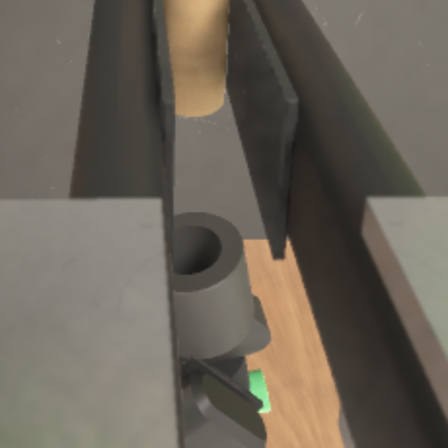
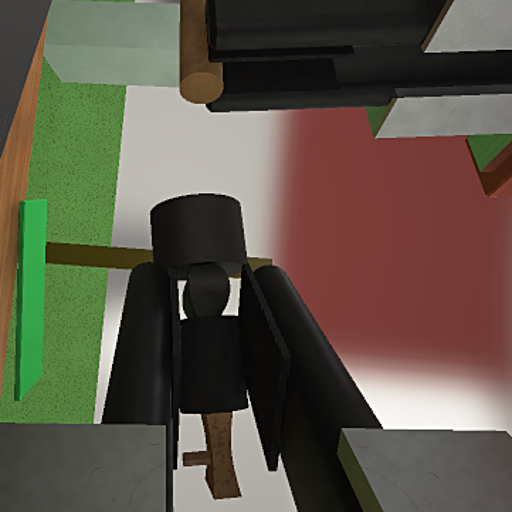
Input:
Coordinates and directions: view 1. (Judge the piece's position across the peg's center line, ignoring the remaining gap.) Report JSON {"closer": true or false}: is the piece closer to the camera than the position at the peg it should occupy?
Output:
{"closer": false}
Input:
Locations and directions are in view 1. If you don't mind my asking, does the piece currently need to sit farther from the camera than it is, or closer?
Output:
closer
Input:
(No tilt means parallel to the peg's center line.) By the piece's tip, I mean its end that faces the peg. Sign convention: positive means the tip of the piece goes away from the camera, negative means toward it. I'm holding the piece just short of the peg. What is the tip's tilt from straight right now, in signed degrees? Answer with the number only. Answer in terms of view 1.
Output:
4
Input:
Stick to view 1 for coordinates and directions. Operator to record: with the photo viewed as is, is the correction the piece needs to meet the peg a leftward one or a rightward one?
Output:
Leftward
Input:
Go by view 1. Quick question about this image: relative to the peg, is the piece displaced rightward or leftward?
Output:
It's displaced rightward.
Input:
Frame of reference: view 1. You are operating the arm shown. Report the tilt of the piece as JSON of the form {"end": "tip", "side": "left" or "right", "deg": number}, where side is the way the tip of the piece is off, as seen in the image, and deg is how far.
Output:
{"end": "tip", "side": "left", "deg": 11}
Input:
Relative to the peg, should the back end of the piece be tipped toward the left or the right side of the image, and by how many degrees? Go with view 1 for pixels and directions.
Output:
Toward the left side, 11 degrees
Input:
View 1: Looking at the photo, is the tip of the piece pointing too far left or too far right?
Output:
It's pointing too far left.
